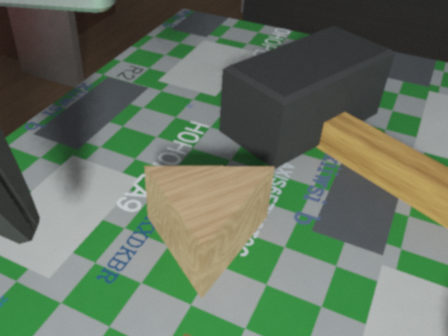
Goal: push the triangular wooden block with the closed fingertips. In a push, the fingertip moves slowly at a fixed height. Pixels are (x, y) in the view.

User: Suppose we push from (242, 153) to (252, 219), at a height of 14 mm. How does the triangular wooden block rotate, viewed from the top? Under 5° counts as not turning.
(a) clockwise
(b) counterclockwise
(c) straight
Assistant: a
